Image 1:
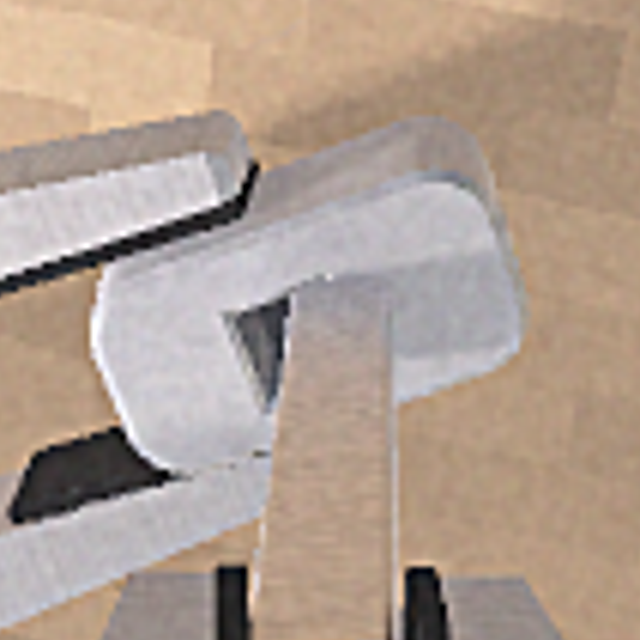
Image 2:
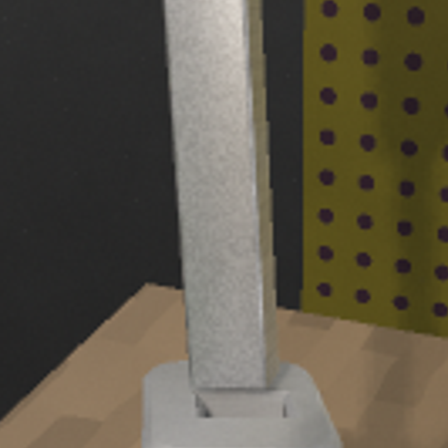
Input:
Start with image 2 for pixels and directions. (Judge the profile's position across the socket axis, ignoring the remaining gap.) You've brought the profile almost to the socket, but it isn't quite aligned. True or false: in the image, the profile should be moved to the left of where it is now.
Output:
False

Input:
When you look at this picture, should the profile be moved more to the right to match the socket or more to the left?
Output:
right

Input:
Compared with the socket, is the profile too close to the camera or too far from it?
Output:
Too far

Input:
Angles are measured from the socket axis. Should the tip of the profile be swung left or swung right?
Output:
It should be swung left.

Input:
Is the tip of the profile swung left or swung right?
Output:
It's swung right.
